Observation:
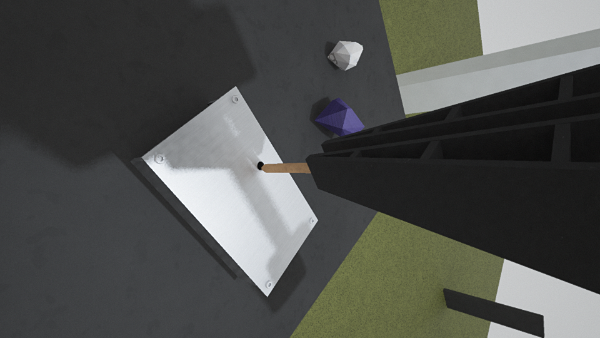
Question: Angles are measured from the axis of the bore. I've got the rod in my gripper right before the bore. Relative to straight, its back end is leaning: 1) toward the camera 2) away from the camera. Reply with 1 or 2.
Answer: 1
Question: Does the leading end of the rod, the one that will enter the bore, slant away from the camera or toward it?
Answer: away
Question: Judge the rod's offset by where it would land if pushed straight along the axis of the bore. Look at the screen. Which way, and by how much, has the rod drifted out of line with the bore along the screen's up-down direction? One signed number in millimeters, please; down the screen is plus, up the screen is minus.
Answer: +1.5 mm
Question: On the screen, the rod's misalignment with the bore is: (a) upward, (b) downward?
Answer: (b) downward
